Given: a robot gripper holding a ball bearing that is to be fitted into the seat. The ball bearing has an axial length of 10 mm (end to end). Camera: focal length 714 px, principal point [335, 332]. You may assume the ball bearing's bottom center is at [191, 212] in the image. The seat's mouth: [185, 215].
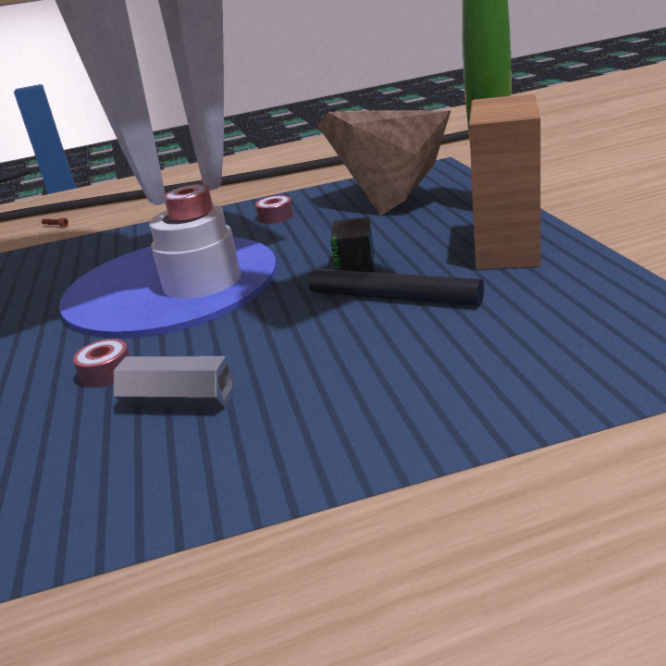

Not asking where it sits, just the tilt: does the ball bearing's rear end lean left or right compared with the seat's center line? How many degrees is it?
Left, 1°

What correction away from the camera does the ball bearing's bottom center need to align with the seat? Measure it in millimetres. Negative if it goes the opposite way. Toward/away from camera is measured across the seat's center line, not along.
-2

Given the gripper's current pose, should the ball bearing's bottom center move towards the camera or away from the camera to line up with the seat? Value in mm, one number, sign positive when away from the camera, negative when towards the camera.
-2
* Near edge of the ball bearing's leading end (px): [192, 218]
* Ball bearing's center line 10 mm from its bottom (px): [186, 192]
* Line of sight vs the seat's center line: 73°
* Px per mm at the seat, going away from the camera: 0.6
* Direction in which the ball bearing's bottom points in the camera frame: [0.16, 0.87, 0.46]
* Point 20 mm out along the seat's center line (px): [175, 175]

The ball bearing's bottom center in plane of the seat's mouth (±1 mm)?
Yes
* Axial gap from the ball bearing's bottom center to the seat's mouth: 0 mm
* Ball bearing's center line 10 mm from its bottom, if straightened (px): [186, 192]
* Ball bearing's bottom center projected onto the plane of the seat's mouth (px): [191, 212]
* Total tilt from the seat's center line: 1°
